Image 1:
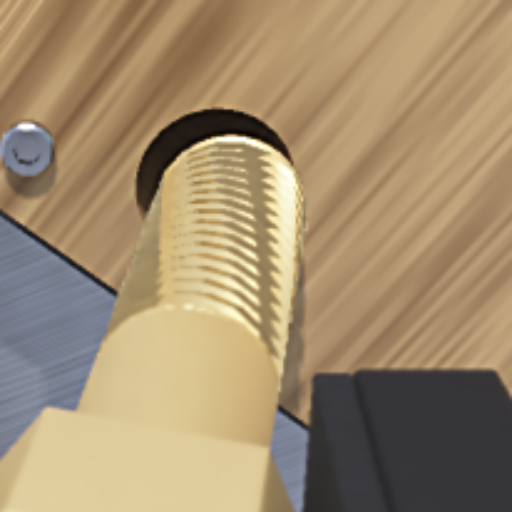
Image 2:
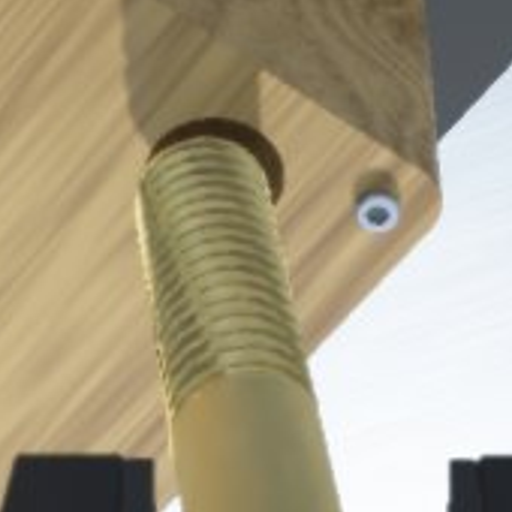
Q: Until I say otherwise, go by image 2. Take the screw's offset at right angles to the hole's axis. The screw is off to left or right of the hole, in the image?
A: Left

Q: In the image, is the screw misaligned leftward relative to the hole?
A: Yes

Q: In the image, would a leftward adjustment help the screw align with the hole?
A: No

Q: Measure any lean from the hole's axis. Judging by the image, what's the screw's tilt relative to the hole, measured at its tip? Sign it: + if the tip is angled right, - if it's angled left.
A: -9°
